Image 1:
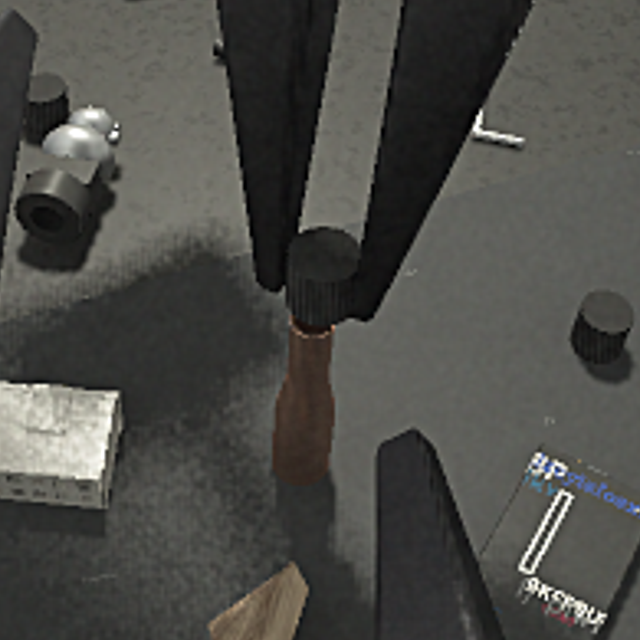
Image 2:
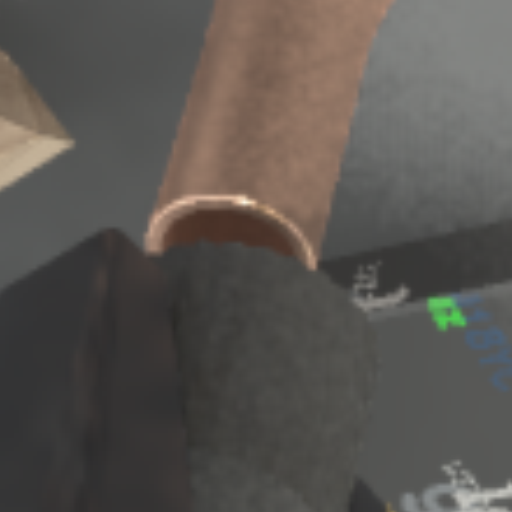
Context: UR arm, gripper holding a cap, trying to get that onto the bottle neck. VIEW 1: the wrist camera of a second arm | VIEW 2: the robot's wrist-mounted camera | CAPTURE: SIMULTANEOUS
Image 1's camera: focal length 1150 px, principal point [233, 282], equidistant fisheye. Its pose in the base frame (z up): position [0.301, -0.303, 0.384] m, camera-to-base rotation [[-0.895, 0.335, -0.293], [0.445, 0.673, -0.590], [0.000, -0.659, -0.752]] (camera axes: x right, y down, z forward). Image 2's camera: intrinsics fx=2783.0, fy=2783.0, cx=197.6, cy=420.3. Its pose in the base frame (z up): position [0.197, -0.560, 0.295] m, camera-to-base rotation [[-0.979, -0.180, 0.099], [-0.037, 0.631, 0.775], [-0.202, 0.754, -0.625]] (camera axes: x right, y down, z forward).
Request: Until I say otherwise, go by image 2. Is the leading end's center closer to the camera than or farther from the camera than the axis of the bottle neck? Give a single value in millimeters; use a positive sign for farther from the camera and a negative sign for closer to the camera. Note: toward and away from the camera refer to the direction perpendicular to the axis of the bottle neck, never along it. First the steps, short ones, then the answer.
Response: Image 2: leading end at [242, 339], bottle neck at [229, 258]
Image 1: leading end at [321, 298], bottle neck at [312, 319]
Let g be the gap along the axis, d the offset away from image 2's camera, and s the offset to the right in image 2
s ≈ 1.9 mm
In image 2 it looks 4.3 mm out along the axis: 0.74 g + 0.67 d - 0.01 s = 4.3
In image 1 it looks 4.7 mm out along the axis: 0.64 g - 0.7 d + 0.33 s = 4.7
Solving: g = 6.1 mm, d = -0.3 mm
So: -0.3

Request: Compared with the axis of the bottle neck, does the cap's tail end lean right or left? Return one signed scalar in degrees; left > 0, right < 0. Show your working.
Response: Leading end at [242, 339]
10 mm back along its center line: [205, 474]
If it were straight, that would be at [207, 474]
The difference has a component of 1.6 px left
At about 18.3 px/mm, that's 1.6 / 18.3 = 0.1 mm
Its tail end leans asin(0.1 / 10) = 1° that way, so its leading end points right
So: 1

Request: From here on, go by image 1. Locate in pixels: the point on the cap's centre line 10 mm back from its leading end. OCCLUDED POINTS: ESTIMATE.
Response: [324, 268]

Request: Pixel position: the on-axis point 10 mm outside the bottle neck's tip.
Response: [315, 290]

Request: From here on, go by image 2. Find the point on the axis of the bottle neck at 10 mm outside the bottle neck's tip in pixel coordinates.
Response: [194, 386]

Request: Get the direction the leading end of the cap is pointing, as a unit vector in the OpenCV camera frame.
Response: [0.21, -0.75, 0.62]

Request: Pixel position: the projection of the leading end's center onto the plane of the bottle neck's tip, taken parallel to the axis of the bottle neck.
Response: [262, 263]

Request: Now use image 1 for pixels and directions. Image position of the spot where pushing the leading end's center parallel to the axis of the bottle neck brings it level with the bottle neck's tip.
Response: [320, 316]
